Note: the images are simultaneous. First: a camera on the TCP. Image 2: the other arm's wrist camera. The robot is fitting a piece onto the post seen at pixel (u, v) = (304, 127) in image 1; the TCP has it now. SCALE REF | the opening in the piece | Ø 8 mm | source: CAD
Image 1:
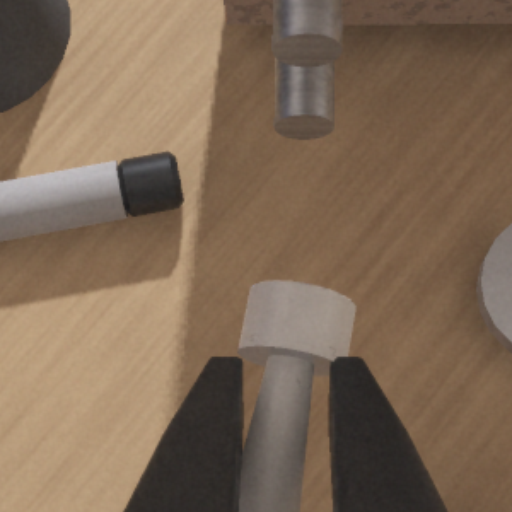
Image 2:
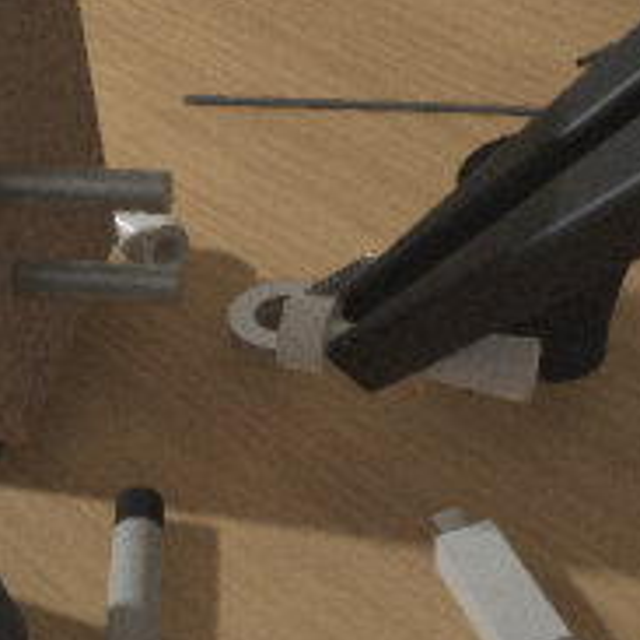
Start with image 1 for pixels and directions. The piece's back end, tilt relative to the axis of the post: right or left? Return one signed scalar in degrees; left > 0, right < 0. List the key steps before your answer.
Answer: Leading end at (303, 297)
20 mm back along its center line: (275, 445)
If it were straight, that would be at (303, 448)
The difference has a component of 27.3 px left
At about 7.84 px/mm, that's 27.3 / 7.84 = 3.5 mm
Its back end leans asin(3.5 / 20) = 10° that way, so its leading end points right
Final answer: 10
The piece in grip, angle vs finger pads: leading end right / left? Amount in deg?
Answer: 10 deg right
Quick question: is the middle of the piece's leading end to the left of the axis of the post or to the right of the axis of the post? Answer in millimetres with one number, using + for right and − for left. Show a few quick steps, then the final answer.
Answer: Leading end at (303, 297), post at (304, 127)
Gap along the axis ≈ 20.2 mm
Pushed straight on, it lands at (302, 155)
Its miss has a component of 1.5 px left
Scale that way ≈ 7.53 px/mm
Offset = 1.5 / 7.53 = 0.2 mm
Final answer: -0.2
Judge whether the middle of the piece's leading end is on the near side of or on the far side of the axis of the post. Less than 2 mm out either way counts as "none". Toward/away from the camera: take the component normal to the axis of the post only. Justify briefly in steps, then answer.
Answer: Image 1: leading end at (303, 297), post at (304, 127)
Image 2: leading end at (289, 330), post at (180, 285)
Let g be the gap along the axis, d the offset away from image 1's camera, and s the offset to the right in image 1
s ≈ -0.2 mm
In image 1 it looks 22.2 mm out along the axis: 0.91 g + 0.41 d = 22.2
In image 2 it looks 7.4 mm across the axis (down is positive): 0.8 d - 0.61 s = 7.4
Solving: g = 20.3 mm, d = 9.1 mm
Final answer: Far side
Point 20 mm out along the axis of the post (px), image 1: (304, 276)
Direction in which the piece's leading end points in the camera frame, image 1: [0.18, -0.95, 0.25]
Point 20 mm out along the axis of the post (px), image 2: (285, 291)
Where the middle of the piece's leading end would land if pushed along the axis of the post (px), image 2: (186, 325)
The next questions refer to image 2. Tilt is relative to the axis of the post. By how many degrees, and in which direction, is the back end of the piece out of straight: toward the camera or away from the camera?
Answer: 8°, toward the camera
